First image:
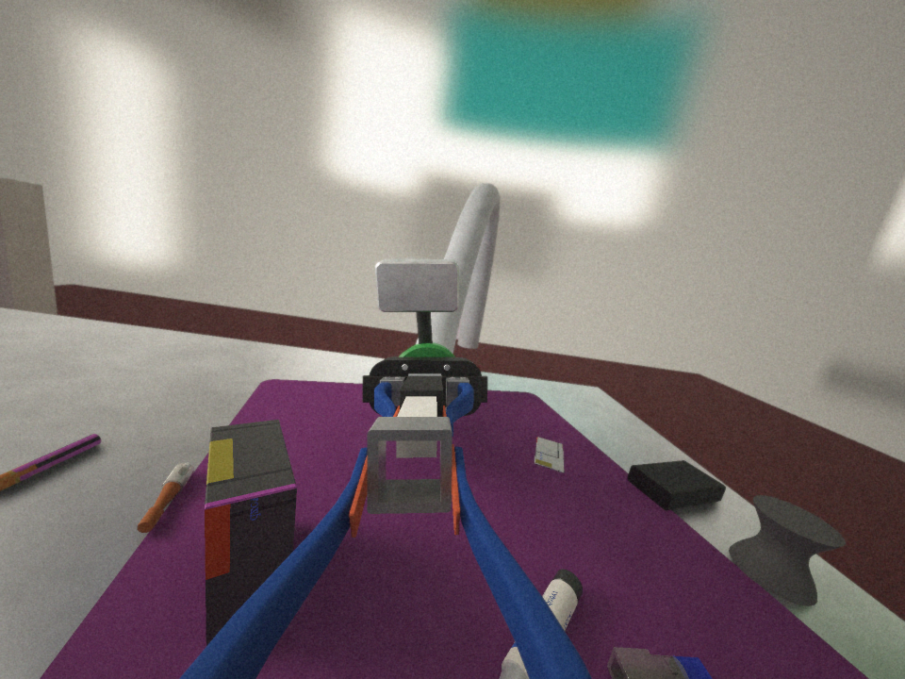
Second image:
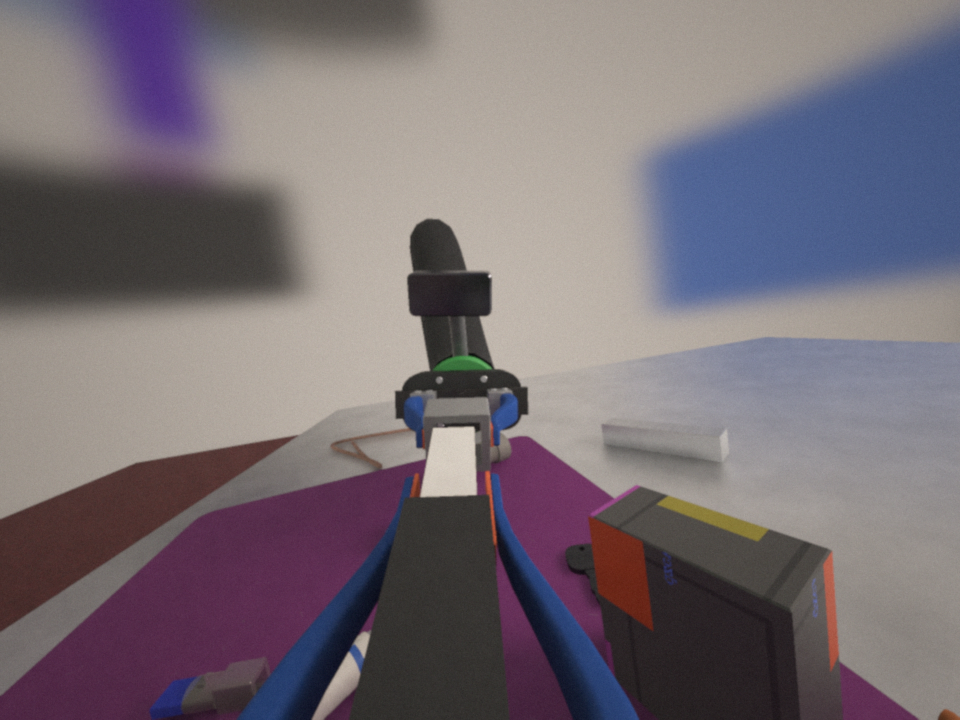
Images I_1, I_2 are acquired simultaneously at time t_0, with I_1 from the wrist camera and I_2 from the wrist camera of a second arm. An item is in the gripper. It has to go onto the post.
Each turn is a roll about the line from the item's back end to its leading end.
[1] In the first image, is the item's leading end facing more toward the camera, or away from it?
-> away
